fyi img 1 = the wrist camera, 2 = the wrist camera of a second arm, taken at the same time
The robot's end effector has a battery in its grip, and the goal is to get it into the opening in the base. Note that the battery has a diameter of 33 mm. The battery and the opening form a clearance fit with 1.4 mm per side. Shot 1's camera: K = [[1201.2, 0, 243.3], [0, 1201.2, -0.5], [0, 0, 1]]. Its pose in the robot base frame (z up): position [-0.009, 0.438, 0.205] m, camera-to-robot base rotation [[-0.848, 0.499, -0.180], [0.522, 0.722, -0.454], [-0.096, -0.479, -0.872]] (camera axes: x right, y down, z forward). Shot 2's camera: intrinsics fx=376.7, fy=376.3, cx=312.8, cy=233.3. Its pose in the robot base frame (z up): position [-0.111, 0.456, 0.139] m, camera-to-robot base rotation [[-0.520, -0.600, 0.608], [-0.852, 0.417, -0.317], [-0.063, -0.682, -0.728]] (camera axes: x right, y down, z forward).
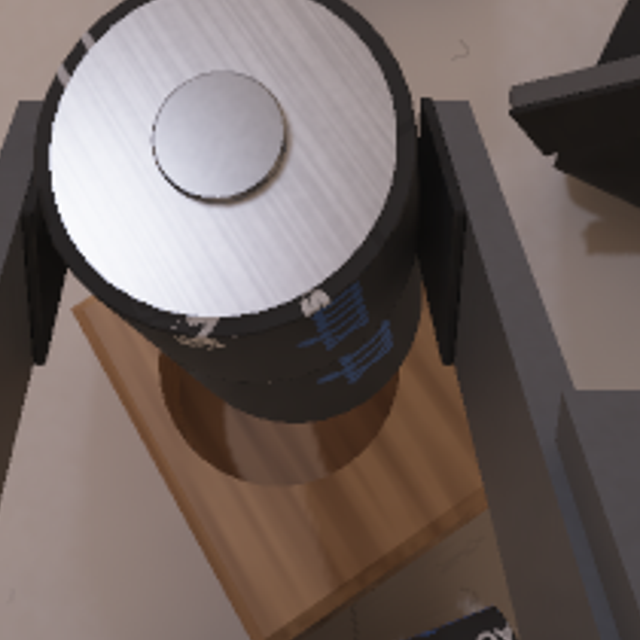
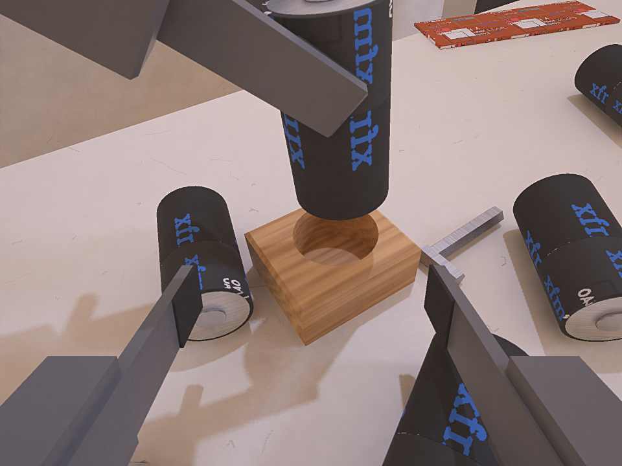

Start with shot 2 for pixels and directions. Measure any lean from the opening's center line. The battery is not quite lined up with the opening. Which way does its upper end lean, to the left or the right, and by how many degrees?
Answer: To the left, 3°

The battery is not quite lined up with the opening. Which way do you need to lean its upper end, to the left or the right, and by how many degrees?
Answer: To the right, 3°

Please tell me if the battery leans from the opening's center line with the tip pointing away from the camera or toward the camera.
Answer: Toward

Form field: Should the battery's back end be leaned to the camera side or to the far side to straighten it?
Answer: The back end should be leaned 2° to the camera side.

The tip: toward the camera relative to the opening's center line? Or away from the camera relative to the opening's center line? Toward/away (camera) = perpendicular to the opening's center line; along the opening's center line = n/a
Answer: Toward

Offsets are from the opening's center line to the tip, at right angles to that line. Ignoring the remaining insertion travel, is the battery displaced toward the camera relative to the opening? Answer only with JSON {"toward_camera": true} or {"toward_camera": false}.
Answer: {"toward_camera": true}
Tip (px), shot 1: (294,290)
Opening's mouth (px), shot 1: (278,356)
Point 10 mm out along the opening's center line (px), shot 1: (273,341)
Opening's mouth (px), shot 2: (335,232)
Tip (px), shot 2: (341,190)
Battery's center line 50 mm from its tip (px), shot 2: (329,43)
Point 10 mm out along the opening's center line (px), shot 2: (334,215)
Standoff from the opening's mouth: 26 mm
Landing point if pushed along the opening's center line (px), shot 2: (342,239)
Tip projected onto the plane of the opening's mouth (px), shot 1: (305,337)
